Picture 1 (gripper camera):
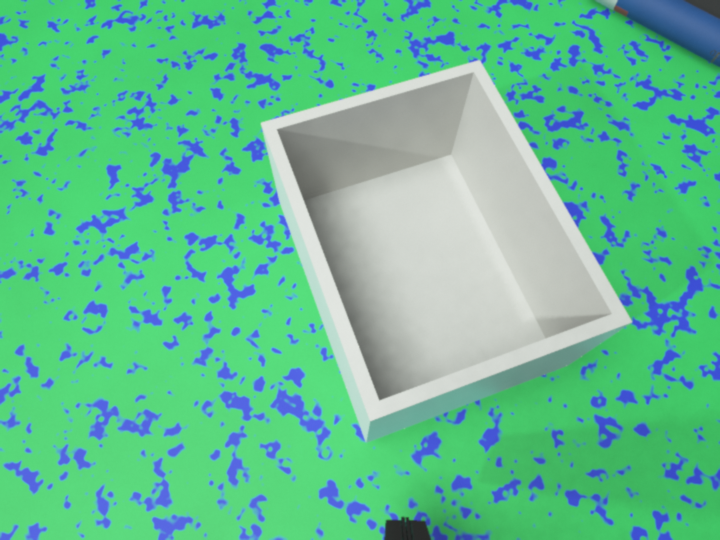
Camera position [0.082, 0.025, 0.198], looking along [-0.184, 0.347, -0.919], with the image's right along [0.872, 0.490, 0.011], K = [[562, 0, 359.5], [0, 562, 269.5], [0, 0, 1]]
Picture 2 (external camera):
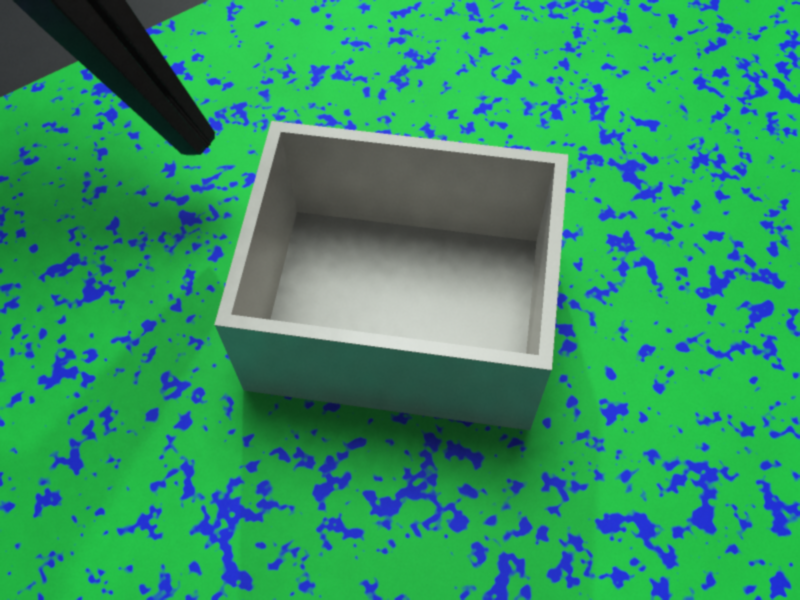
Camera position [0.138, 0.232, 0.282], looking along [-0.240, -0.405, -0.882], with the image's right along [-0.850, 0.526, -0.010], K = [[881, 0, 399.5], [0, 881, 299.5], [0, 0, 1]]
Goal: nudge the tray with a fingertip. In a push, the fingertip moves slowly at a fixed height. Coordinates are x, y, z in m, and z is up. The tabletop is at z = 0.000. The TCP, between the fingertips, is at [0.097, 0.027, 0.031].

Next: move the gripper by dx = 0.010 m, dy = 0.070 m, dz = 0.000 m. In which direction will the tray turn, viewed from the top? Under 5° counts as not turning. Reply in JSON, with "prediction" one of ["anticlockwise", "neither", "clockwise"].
{"prediction": "anticlockwise"}
